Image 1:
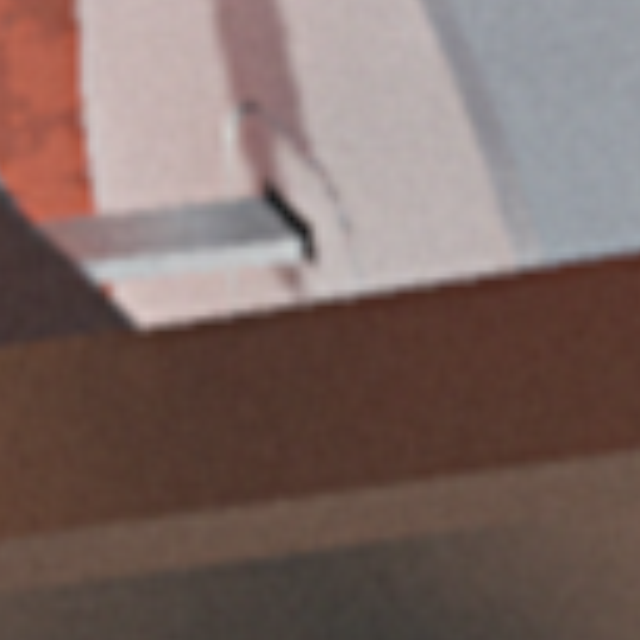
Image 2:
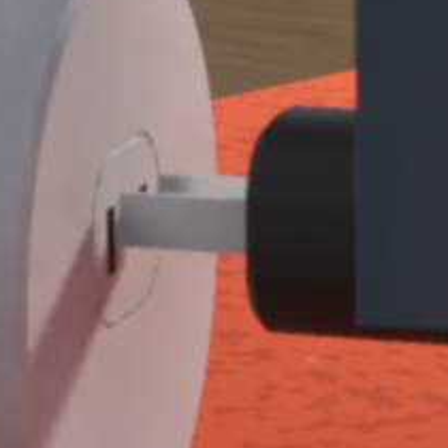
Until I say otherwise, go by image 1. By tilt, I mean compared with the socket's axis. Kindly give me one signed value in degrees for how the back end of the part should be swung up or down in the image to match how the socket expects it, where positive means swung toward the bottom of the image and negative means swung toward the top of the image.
+3°
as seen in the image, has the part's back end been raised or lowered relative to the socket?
it's been raised.
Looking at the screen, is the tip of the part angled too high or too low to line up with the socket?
Too low
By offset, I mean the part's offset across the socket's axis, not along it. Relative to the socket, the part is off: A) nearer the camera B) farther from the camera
A
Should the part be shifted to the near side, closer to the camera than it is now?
No
